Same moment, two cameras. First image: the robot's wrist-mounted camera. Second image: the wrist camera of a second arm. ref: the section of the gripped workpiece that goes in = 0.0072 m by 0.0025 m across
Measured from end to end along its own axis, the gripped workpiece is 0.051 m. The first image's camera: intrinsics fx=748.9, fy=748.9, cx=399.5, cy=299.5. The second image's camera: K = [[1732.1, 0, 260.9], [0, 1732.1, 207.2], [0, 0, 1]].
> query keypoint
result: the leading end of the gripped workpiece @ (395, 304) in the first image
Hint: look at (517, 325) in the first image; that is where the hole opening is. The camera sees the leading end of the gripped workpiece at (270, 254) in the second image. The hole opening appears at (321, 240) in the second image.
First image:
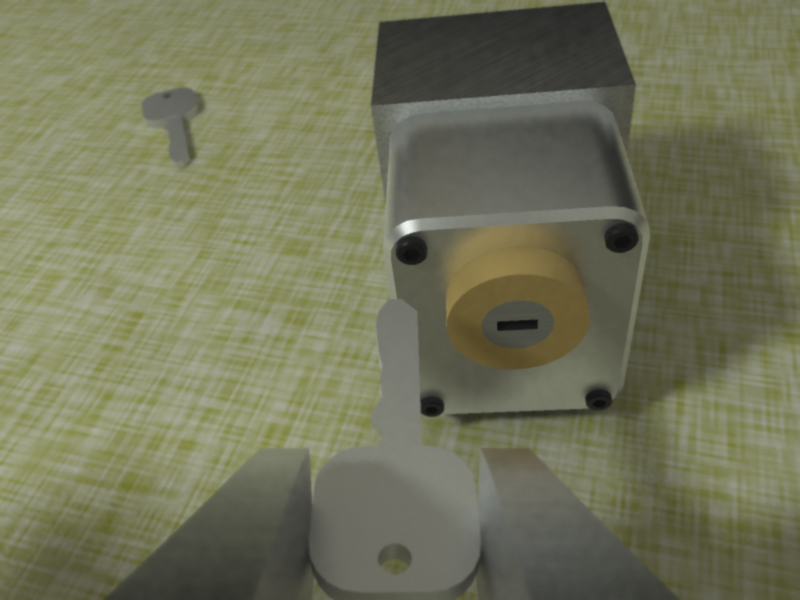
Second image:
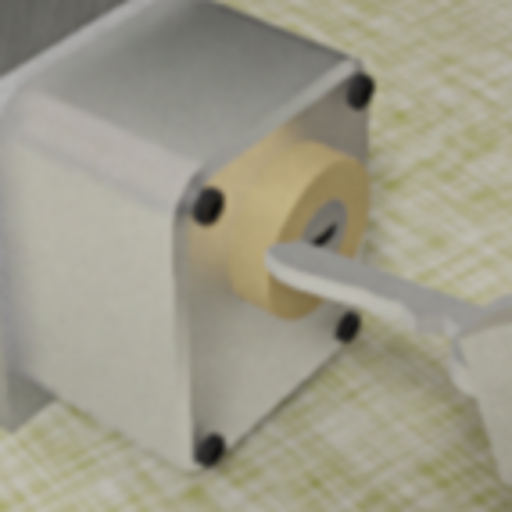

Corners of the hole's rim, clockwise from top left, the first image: (497, 321), (538, 319), (537, 329), (497, 331)
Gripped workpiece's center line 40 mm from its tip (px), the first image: (395, 513)
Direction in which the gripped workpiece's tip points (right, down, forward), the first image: [0.00, -0.66, 0.75]
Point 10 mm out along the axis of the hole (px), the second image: (377, 267)
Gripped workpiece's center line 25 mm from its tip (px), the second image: (432, 314)
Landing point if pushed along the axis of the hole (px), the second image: (233, 236)
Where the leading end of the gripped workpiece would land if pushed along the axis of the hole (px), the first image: (396, 278)
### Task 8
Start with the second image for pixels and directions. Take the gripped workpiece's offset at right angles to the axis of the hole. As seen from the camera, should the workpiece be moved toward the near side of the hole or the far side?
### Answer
far
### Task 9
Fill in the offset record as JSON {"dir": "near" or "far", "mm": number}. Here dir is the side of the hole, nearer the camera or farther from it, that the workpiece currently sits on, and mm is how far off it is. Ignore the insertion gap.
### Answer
{"dir": "near", "mm": 24.4}
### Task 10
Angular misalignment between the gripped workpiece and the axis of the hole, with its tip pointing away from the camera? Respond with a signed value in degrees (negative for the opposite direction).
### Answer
2
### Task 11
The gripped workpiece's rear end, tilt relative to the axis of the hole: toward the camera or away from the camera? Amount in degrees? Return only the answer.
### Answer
Toward, 2°
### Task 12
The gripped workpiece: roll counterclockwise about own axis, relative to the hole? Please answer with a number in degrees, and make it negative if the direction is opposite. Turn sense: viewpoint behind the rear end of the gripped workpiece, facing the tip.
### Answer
-6
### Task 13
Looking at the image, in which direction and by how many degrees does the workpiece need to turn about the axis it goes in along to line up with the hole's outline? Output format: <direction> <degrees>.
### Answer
counterclockwise 6
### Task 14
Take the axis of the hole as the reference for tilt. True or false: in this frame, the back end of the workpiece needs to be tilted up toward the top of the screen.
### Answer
False
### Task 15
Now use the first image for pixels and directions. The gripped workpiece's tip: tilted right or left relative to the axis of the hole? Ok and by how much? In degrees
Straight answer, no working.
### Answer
Left, 2°
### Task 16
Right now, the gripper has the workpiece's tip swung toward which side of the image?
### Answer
Left
